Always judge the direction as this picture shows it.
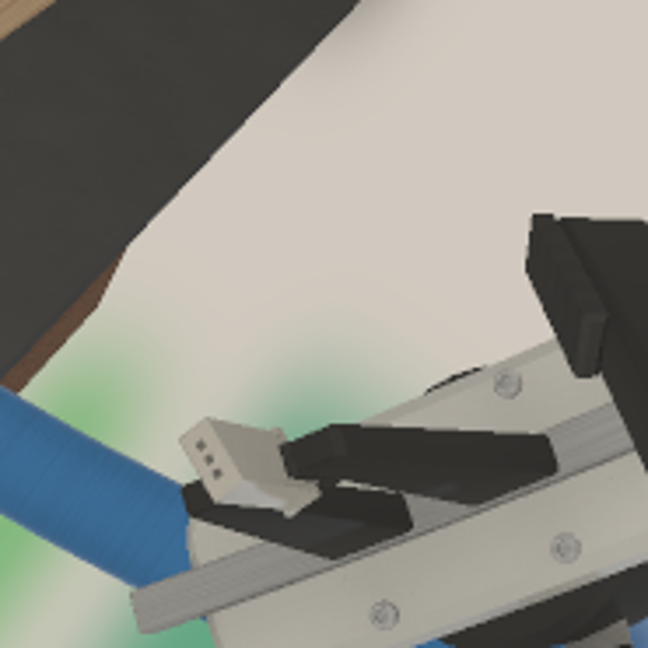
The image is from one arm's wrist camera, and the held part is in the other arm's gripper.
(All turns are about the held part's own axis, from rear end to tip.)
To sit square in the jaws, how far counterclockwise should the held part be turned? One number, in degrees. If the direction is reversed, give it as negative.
-15

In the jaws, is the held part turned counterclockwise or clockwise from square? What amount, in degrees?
15° counterclockwise
